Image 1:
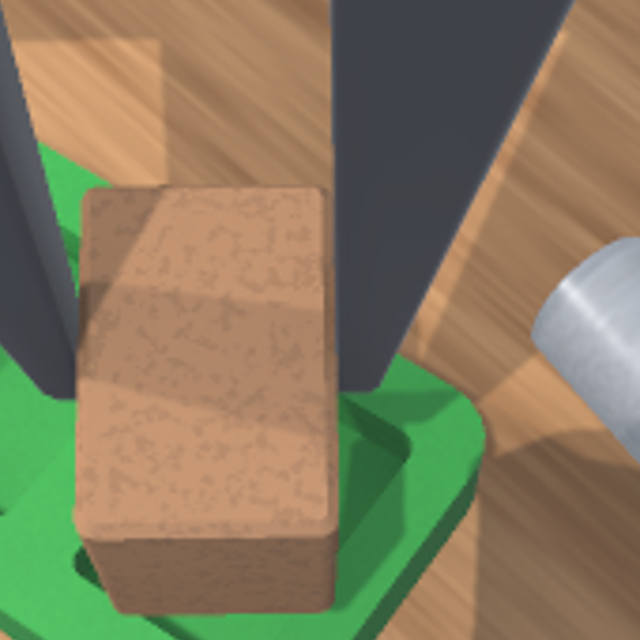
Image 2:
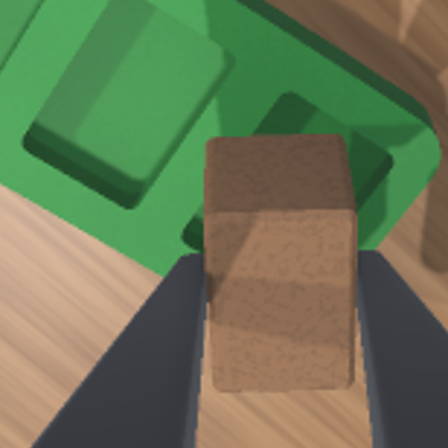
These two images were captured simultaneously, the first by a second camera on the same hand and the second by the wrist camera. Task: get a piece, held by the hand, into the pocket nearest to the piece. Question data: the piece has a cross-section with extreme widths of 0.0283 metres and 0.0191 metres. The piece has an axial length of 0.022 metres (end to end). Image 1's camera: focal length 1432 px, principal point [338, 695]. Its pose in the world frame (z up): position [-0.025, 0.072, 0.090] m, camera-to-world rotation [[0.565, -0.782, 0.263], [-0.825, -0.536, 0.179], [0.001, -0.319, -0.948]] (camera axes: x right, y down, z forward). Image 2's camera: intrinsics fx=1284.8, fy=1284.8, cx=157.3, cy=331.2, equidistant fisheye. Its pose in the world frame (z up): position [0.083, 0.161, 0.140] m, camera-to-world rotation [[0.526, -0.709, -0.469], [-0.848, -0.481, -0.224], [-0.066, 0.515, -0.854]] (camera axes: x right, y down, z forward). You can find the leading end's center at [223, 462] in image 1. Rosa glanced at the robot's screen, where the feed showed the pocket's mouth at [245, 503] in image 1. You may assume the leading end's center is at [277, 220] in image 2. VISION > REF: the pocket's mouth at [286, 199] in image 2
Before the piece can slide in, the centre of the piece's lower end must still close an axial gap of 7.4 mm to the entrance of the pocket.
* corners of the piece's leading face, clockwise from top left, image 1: [127, 325], [319, 323], [324, 605], [123, 608]
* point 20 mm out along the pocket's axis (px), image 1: [230, 391]
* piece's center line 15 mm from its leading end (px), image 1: [212, 389]
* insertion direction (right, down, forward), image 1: [0.00, 0.32, 0.95]
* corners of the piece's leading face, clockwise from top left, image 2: [211, 140], [338, 135], [337, 295], [220, 298]
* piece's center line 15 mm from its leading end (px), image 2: [280, 280]
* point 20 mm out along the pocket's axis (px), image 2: [289, 263]
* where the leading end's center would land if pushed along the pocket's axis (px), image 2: [276, 198]
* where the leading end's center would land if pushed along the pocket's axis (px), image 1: [229, 500]
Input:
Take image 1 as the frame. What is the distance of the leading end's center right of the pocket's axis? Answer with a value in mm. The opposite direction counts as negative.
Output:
-1
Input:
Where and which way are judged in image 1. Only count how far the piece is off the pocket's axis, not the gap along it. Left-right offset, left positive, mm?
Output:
1 mm
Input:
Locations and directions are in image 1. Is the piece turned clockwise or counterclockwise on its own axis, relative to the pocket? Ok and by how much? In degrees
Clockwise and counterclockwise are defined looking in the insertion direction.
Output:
36 degrees counterclockwise
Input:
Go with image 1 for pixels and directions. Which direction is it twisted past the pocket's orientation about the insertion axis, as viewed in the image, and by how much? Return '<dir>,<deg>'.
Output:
counterclockwise,36
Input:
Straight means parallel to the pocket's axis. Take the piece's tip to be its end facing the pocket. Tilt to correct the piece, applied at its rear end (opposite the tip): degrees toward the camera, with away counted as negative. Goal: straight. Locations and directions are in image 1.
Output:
-6°
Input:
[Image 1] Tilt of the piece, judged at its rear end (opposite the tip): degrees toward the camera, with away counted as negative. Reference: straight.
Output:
6°
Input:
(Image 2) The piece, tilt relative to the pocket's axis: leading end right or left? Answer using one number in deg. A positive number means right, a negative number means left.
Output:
-1
